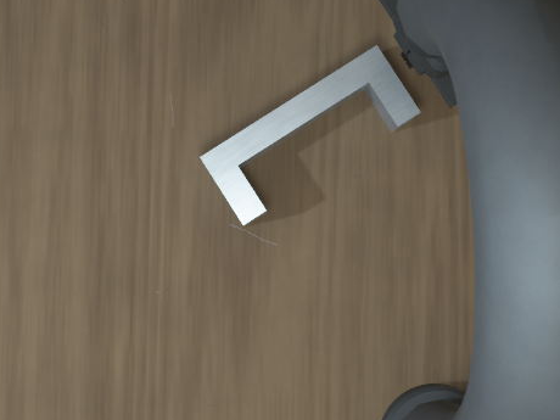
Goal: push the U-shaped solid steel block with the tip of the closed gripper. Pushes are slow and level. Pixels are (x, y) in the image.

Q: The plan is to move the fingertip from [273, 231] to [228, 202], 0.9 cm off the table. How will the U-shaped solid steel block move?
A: It slides, and turns clockwise by about 15° (seen from above).
